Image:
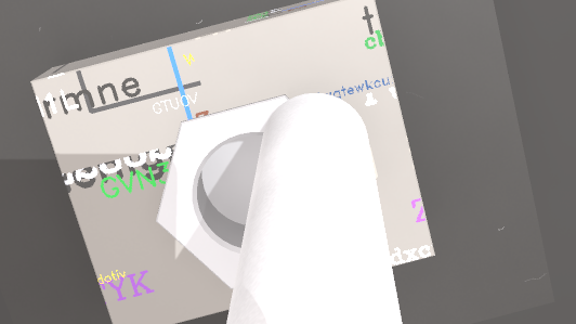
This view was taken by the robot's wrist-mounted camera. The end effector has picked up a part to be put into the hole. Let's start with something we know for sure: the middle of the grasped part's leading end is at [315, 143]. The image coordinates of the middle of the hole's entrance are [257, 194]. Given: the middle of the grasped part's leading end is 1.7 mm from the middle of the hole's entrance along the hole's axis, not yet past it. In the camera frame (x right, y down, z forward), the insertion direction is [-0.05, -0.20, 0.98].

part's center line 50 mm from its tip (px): [314, 235]
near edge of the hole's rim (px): [251, 136]
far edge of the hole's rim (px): [263, 251]
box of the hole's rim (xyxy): [196, 136, 317, 251]
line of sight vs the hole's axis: 19 degrees
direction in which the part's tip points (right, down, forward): [0.01, -0.29, 0.96]
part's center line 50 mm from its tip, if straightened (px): [332, 213]
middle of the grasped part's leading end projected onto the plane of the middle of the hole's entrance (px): [314, 141]
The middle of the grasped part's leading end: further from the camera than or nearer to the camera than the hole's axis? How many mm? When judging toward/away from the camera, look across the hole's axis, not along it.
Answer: nearer, 13 mm
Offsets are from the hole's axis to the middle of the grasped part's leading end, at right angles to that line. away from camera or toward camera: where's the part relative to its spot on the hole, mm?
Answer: toward camera, 13 mm
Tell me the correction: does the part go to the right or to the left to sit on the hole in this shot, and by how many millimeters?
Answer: To the left, 16 millimeters
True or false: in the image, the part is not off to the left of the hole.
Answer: True
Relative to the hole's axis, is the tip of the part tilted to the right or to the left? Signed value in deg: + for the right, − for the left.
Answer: +4
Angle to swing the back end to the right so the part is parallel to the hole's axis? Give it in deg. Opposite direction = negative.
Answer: +4
